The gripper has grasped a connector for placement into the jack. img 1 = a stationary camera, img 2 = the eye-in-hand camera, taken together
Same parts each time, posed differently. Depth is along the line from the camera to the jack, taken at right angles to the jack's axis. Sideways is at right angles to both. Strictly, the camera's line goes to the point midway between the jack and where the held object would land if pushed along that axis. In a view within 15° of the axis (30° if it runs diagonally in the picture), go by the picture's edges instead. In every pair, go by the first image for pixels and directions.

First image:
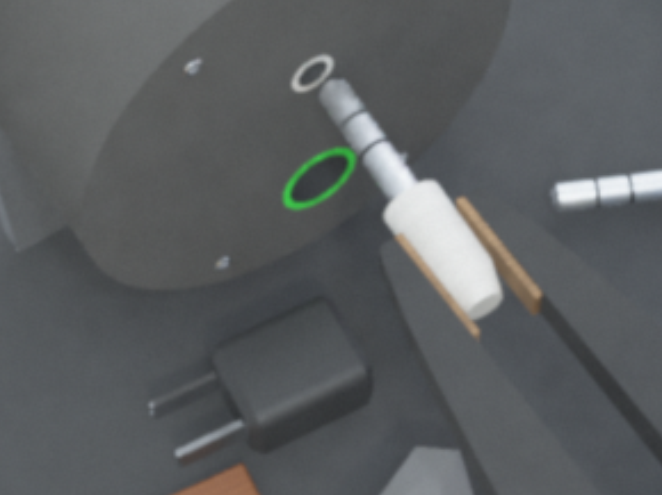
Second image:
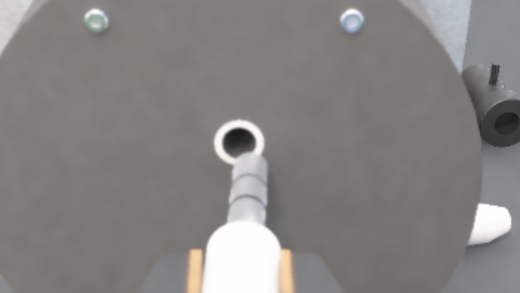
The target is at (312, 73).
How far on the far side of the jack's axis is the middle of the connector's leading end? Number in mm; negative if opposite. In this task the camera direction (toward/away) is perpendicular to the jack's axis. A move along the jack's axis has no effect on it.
+3.8
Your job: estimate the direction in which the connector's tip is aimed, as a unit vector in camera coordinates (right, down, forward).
[-0.50, -0.76, 0.41]

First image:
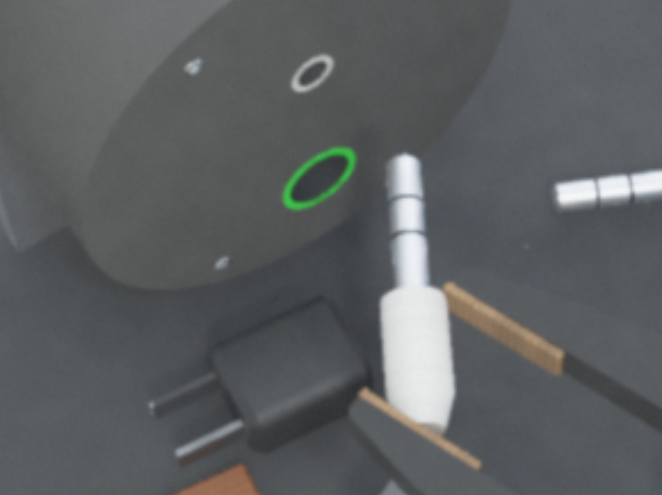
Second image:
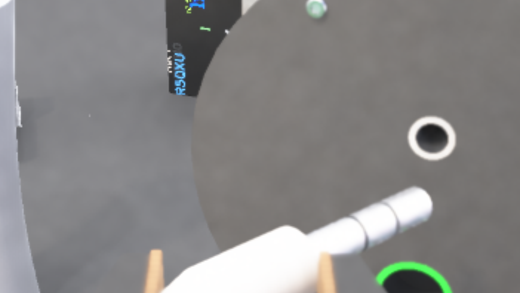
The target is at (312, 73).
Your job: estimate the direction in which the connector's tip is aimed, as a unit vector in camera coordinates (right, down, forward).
[-0.04, -0.88, 0.47]

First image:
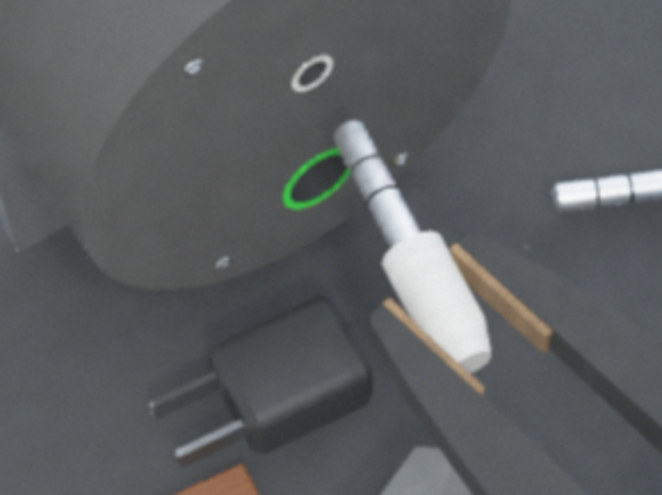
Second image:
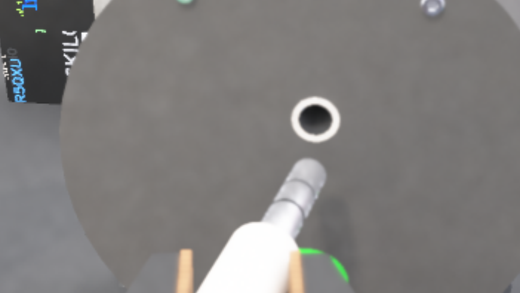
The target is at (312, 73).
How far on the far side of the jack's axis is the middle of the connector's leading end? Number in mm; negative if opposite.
+5.4
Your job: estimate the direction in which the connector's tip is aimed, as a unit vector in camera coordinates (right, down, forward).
[-0.40, -0.80, 0.45]

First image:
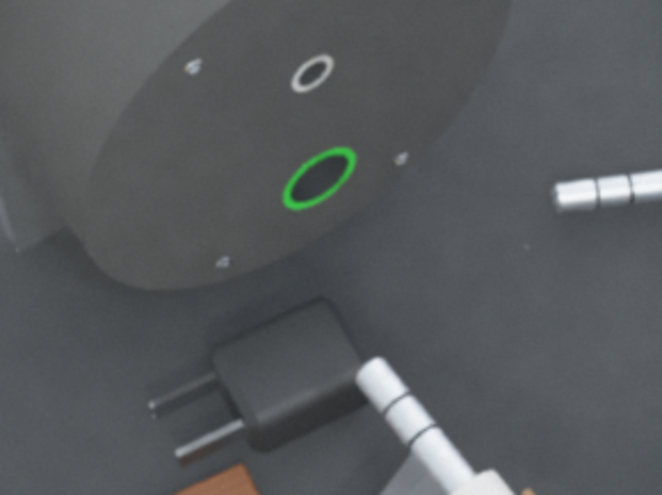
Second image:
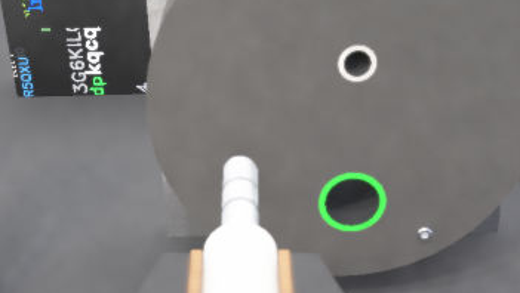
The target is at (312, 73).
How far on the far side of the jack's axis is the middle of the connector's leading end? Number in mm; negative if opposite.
-10.2
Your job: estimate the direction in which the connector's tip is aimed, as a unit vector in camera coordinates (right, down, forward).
[-0.56, -0.71, 0.42]

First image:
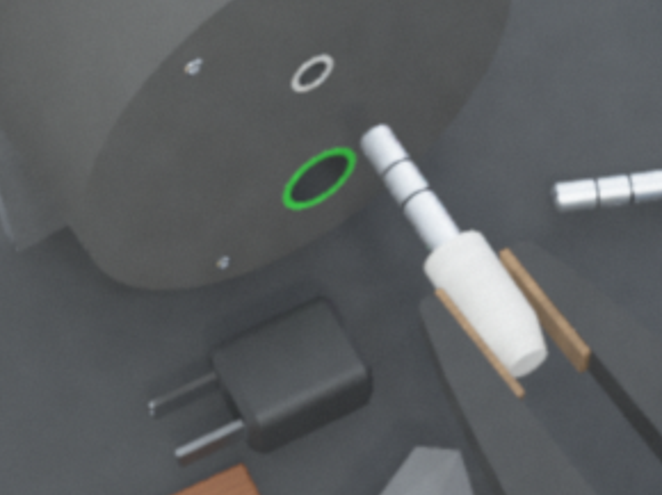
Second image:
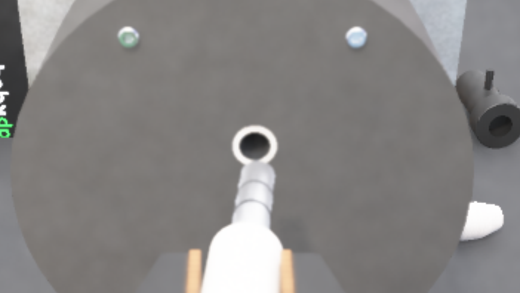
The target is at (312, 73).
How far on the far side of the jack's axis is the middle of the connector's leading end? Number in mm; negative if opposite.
-4.0
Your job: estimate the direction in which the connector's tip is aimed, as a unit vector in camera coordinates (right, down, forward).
[-0.47, -0.75, 0.46]

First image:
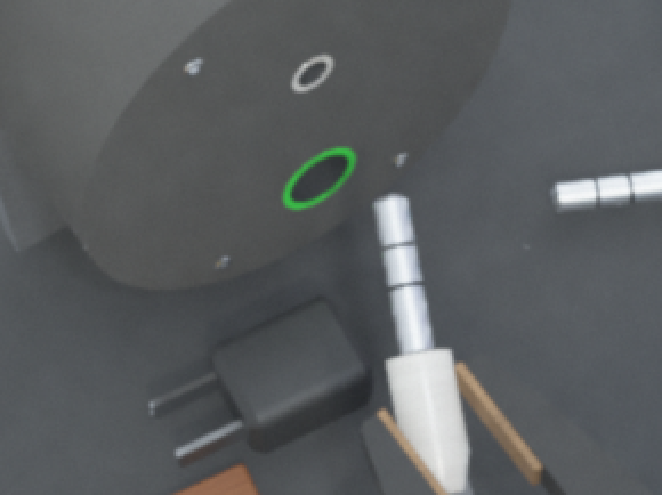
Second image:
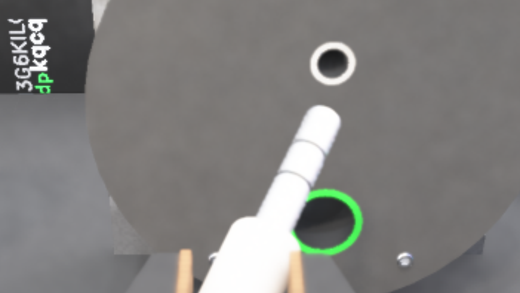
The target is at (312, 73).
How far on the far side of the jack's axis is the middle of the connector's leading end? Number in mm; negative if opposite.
-4.0
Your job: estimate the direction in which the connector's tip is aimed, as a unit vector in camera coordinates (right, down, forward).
[-0.17, -0.98, 0.14]
